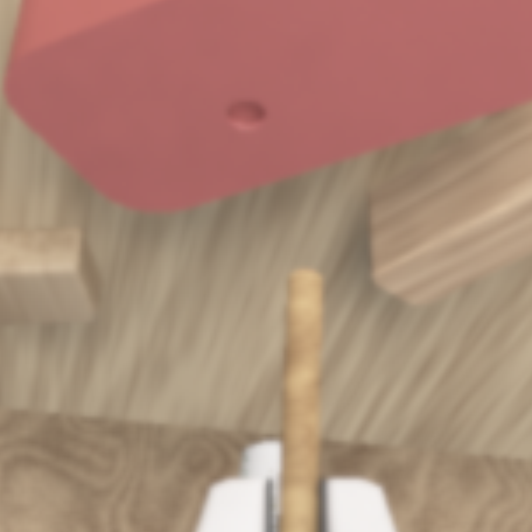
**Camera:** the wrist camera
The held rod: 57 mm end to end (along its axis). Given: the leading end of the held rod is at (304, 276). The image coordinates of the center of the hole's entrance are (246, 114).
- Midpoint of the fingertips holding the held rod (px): (295, 487)
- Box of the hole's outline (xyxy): [227, 102, 264, 127]
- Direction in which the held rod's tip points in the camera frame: [0.04, -0.76, 0.65]
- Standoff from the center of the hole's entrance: 32 mm
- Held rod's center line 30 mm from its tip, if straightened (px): (306, 497)
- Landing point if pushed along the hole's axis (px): (303, 91)

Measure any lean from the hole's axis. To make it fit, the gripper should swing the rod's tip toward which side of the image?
Left

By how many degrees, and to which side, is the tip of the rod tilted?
2° to the right

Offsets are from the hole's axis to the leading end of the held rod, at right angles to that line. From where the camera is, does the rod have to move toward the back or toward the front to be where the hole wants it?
back

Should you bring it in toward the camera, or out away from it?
Out away from it
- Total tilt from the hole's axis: 3°
